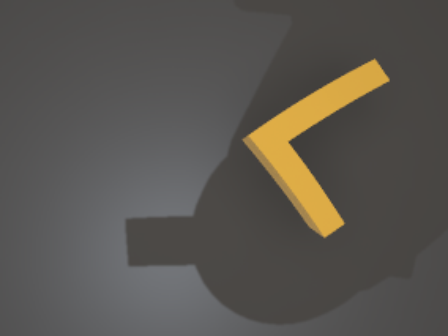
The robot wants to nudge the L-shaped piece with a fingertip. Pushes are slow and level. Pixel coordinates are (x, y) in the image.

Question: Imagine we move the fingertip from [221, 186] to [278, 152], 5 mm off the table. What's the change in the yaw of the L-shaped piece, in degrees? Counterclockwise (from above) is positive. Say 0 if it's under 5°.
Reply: 0
